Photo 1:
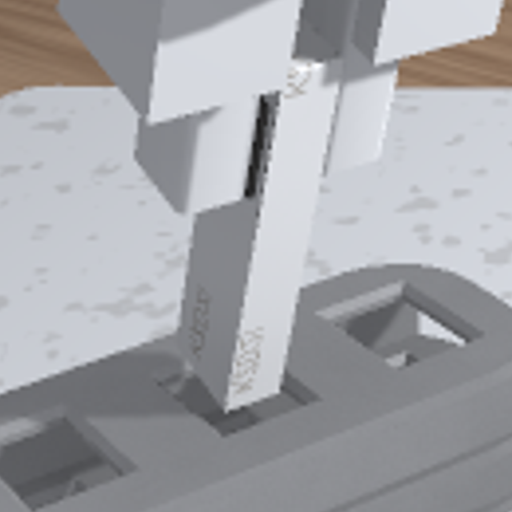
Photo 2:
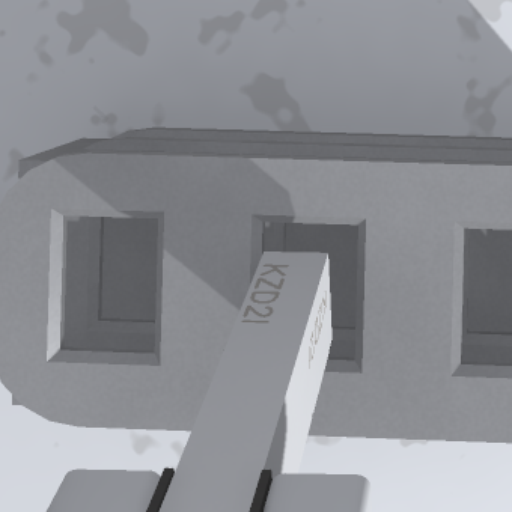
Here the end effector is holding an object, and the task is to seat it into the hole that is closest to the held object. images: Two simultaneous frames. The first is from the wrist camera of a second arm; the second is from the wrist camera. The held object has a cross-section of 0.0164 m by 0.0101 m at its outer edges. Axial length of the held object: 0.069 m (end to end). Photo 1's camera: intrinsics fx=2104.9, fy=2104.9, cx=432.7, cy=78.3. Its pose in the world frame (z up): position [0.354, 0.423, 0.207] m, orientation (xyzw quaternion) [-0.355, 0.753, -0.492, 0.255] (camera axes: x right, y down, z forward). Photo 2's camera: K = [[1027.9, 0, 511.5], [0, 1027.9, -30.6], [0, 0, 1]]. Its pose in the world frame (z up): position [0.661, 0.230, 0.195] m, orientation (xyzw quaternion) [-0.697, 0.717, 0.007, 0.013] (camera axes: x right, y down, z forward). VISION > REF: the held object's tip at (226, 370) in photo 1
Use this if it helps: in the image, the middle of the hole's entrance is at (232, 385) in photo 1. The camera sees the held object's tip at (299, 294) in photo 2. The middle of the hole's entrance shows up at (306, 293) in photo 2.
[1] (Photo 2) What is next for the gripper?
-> Tilt the object's rear end 19 degrees toward the top of the picture, pivoting on its tip. Then push it straight in.
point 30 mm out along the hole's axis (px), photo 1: (219, 221)
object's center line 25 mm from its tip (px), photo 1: (245, 258)
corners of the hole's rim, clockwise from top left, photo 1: (158, 374), (240, 344), (309, 398), (224, 430)
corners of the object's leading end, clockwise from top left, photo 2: (267, 252), (326, 253), (329, 335), (273, 334)
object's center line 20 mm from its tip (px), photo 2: (270, 382)
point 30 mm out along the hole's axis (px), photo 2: (255, 362)
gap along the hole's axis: 3 mm
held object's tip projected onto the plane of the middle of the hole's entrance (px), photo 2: (303, 289)
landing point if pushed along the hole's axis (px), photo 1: (227, 385)

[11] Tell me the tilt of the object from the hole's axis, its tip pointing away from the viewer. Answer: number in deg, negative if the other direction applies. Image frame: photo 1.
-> +16

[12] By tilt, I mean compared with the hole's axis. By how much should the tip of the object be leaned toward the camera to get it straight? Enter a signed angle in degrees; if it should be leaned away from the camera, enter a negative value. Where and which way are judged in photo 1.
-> 16°
